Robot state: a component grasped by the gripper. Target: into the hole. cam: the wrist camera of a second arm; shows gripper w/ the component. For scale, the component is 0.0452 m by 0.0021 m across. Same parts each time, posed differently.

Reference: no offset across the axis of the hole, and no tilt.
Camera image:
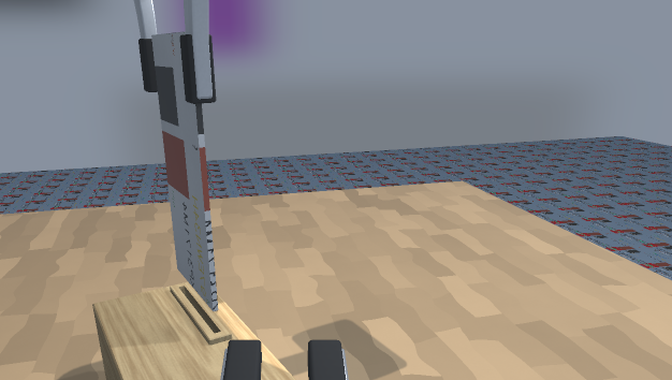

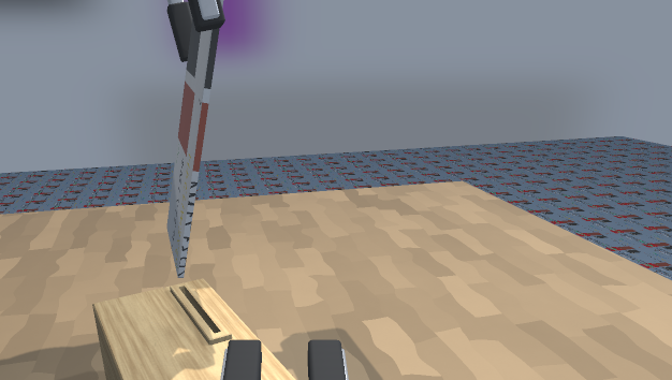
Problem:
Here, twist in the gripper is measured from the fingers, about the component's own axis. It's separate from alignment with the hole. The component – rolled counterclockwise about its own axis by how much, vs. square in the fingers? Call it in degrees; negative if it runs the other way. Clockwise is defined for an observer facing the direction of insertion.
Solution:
3
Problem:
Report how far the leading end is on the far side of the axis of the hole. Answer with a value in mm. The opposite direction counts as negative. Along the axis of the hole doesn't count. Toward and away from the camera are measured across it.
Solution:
-2
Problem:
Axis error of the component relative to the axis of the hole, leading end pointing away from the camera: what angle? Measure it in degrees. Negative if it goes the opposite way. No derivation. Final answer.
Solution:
4
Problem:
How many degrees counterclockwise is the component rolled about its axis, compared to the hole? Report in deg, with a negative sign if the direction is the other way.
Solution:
-11
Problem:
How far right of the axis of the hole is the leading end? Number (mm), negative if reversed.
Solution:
-7
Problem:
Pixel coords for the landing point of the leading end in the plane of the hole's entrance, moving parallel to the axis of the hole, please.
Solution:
[181, 311]
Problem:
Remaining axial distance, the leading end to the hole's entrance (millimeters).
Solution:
27 mm

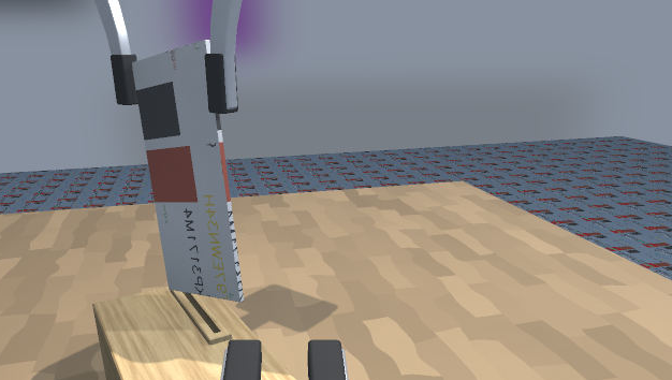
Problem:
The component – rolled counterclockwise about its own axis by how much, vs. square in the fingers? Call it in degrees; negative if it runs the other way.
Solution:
0
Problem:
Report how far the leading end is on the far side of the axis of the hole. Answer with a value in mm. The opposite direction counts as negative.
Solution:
2
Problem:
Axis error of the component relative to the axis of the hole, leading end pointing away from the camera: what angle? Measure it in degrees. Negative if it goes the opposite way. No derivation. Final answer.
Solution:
-10
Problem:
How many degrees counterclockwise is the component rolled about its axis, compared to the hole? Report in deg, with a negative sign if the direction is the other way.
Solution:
23
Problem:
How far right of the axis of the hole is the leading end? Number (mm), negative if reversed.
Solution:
3
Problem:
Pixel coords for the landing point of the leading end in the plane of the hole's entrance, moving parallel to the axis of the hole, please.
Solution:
[204, 304]
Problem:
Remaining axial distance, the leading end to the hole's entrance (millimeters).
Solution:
4 mm

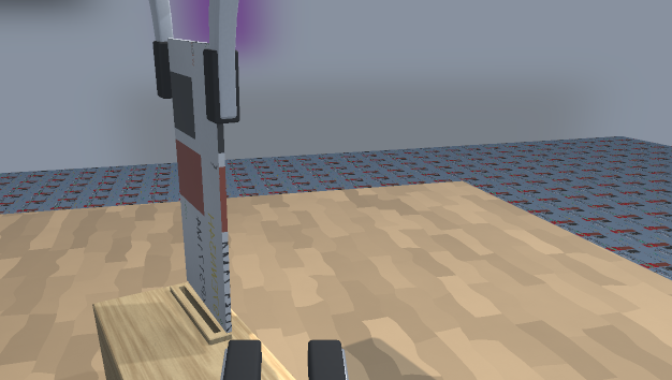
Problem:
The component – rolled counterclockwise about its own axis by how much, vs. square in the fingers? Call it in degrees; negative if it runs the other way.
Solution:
0
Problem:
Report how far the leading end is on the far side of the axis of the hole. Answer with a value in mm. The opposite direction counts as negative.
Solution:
-10
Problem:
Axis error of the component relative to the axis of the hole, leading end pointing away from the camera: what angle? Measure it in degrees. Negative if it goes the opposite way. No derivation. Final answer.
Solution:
3
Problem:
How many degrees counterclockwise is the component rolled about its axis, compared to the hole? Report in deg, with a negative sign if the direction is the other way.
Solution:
0
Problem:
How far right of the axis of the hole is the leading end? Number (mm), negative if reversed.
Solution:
4
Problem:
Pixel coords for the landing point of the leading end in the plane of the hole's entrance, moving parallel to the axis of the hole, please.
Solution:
[208, 318]
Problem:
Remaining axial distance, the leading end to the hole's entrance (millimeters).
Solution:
6 mm

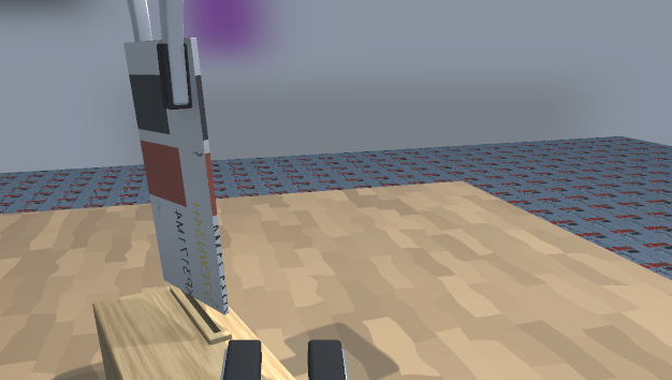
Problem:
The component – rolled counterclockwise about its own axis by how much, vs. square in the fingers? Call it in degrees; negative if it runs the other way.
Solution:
14
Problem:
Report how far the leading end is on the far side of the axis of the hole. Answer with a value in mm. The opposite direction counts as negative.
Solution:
-2
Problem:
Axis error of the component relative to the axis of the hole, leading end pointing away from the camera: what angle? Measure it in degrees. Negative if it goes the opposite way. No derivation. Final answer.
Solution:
0
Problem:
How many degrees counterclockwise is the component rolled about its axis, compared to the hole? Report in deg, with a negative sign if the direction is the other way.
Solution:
14
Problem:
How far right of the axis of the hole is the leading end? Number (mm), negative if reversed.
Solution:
-1
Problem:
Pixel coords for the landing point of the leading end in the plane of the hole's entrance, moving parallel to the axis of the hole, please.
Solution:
[195, 310]
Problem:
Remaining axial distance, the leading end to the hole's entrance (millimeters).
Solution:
7 mm

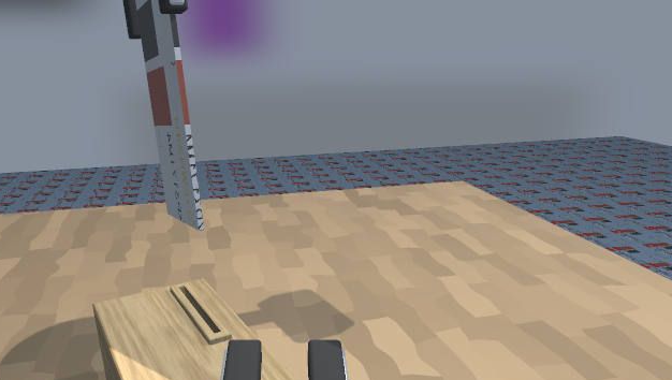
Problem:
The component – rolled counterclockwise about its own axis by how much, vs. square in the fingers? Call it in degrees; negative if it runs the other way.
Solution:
0
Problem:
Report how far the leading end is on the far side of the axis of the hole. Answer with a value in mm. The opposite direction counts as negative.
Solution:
15
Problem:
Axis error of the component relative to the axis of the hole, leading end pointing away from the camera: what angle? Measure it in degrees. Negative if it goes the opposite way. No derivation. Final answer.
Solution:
-7
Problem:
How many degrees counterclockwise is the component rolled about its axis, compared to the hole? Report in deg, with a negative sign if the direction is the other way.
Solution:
0
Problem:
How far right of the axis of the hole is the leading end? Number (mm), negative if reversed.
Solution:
-2
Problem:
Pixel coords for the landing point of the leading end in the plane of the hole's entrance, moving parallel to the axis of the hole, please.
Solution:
[191, 292]
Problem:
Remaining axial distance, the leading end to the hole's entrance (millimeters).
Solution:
33 mm

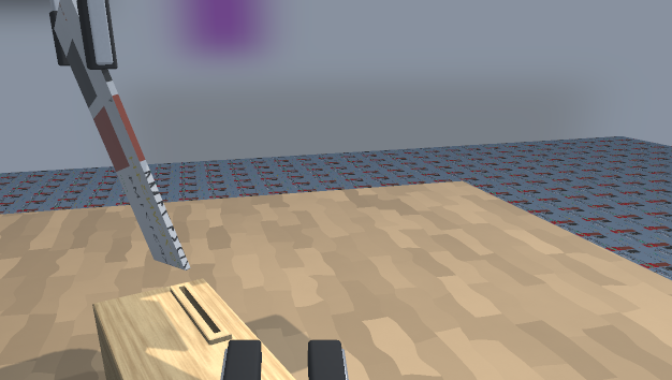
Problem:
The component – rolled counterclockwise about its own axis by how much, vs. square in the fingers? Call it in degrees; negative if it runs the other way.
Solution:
2
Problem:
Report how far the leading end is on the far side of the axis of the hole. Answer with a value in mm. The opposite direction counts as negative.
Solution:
-7
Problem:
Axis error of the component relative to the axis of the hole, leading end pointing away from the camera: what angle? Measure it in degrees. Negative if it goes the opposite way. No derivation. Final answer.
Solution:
-11
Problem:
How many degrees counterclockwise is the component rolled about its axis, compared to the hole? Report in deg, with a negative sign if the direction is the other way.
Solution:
3
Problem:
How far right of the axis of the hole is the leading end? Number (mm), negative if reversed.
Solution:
-9
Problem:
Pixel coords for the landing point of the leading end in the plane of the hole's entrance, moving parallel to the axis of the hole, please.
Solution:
[176, 317]
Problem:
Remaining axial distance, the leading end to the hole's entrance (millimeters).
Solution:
24 mm

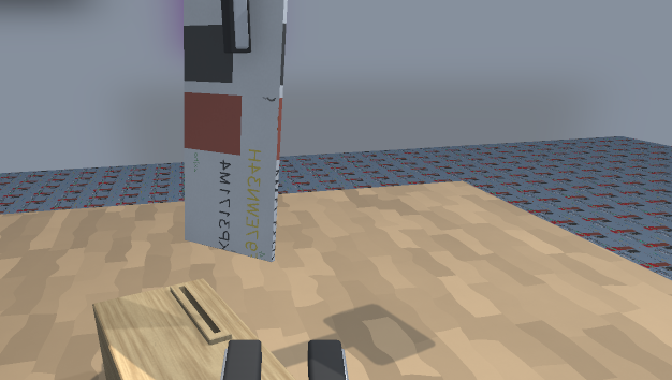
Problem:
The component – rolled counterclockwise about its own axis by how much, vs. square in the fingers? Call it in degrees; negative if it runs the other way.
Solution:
29
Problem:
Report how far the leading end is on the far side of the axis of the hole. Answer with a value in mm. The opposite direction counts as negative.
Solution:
4
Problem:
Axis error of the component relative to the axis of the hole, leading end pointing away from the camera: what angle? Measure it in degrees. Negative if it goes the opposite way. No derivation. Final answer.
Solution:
-4
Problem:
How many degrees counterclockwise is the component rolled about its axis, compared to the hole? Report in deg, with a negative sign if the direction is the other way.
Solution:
29
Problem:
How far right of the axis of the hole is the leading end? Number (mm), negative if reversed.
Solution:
14
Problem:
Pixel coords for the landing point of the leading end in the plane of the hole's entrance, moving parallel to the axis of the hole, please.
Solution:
[230, 300]
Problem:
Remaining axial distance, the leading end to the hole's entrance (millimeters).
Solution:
23 mm
